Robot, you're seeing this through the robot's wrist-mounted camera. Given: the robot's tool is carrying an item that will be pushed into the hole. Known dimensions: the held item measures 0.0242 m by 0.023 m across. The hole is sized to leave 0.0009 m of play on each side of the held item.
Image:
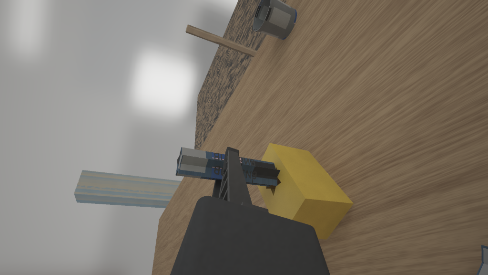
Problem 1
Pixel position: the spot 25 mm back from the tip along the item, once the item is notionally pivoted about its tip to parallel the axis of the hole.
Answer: (250,172)
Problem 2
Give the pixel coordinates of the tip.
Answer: (273,175)
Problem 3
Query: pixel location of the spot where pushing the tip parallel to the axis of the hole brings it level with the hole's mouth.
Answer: (273,175)
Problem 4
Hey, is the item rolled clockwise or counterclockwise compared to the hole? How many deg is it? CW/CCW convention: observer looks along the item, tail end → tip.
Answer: 27° counterclockwise
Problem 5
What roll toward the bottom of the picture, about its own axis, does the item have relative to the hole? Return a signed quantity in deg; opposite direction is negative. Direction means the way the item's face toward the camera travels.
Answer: -27
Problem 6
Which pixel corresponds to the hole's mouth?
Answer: (272,181)
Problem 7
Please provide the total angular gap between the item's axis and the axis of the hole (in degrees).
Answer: 0
